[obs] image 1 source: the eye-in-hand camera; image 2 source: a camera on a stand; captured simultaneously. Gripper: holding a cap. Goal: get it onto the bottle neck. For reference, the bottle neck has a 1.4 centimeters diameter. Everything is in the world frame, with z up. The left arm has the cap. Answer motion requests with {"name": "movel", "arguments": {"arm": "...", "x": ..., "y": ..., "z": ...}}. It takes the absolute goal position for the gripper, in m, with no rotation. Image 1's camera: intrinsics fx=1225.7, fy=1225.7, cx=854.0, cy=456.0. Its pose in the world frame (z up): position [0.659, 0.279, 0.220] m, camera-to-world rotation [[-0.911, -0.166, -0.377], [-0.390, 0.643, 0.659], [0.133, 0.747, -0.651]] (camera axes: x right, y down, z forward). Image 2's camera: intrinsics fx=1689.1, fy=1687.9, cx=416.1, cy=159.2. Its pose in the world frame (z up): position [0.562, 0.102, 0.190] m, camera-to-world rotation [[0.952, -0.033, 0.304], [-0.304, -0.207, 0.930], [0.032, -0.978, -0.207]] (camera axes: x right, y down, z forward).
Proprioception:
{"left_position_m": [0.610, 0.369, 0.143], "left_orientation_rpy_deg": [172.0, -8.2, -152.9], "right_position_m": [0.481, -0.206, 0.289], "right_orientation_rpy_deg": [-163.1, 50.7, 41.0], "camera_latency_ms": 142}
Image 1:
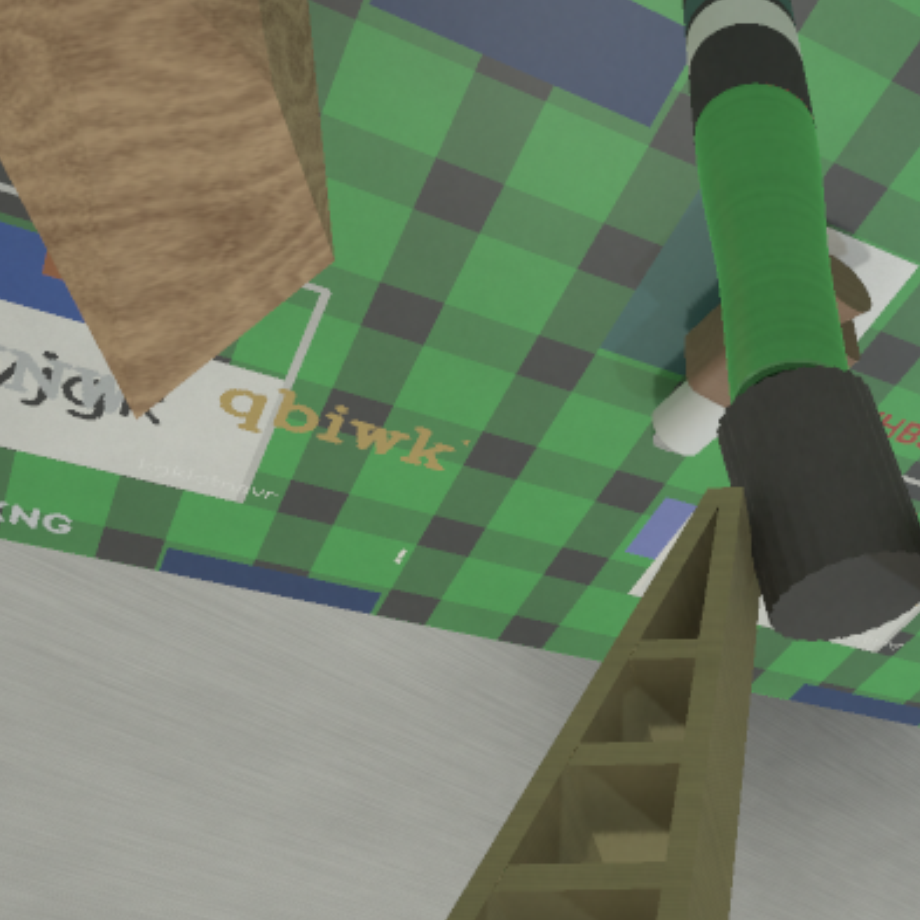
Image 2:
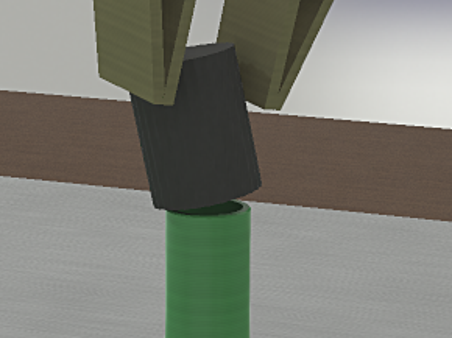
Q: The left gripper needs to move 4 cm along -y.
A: {"name": "movel", "arguments": {"arm": "left", "x": 0.610, "y": 0.329, "z": 0.143}}
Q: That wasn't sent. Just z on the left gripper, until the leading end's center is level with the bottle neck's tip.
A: {"name": "movel", "arguments": {"arm": "left", "x": 0.610, "y": 0.369, "z": 0.141}}
